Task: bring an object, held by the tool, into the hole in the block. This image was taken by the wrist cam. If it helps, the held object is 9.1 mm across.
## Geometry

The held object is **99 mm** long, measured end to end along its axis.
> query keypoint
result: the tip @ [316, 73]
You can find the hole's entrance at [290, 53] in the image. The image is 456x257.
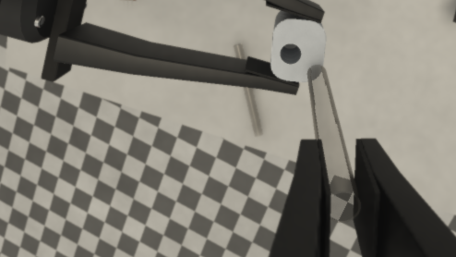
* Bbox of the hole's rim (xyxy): [280, 43, 301, 64]
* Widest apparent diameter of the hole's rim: 21 px
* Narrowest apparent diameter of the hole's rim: 20 px
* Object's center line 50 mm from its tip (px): [325, 120]
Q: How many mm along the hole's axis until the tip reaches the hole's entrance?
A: Hard to tell from nearly end-on: about 0 to 11 mm. A look from the side would help.
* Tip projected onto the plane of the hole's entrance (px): [316, 72]
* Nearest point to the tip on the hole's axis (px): [290, 55]
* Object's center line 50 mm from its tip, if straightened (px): [326, 115]
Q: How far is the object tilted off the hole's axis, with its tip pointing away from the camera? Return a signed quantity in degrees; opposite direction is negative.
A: -2.1
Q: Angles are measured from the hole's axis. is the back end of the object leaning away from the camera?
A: yes
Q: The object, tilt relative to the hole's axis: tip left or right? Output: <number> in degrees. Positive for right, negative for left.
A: 0.3
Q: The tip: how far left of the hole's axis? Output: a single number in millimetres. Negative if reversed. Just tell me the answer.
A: -10.8
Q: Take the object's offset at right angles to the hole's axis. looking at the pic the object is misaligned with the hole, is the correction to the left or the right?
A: to the left
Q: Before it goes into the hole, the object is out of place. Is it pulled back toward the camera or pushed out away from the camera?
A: Pushed out
